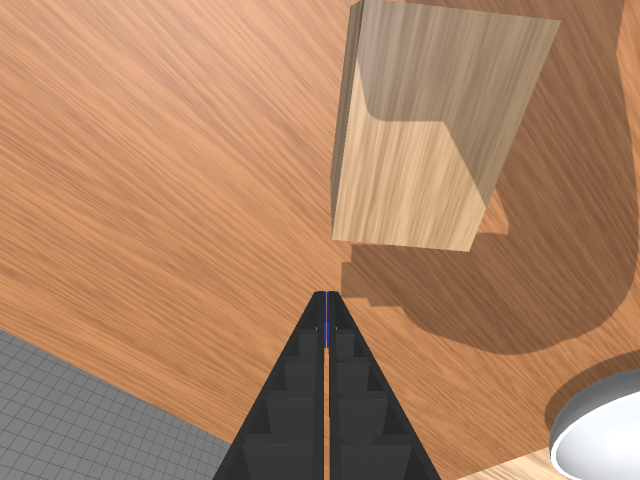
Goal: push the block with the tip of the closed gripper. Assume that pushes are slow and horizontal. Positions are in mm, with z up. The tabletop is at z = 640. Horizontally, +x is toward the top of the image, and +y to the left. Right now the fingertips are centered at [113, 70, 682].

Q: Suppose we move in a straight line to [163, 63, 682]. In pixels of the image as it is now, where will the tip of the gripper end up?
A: [348, 184]

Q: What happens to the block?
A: It slides, and turns clockwise by about 15° (seen from above).
